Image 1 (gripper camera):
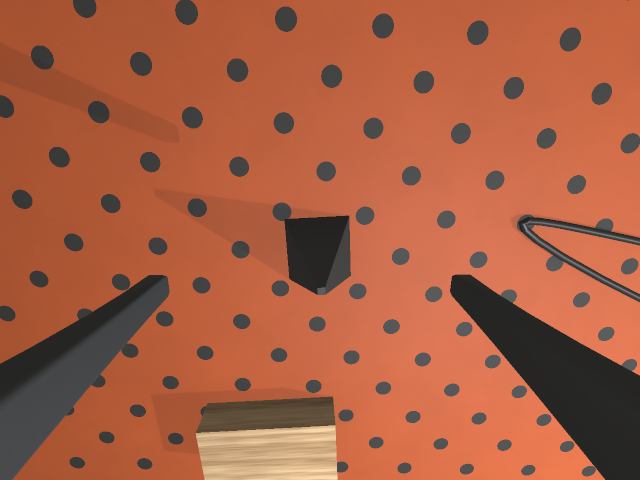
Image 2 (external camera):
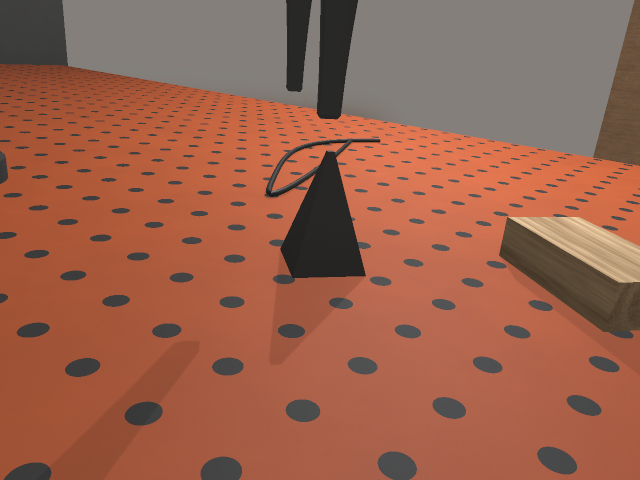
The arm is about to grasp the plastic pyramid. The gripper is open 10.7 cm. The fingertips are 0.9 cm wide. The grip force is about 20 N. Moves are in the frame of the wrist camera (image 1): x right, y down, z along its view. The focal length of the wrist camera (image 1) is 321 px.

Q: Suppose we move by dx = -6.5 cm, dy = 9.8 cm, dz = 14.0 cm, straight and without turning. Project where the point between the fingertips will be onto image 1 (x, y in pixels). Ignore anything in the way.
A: [236, 380]

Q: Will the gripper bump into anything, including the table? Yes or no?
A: Yes

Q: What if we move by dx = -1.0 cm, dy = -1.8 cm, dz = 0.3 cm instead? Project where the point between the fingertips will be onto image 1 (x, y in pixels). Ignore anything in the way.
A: [285, 236]

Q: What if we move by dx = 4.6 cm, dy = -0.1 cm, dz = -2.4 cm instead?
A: [461, 293]
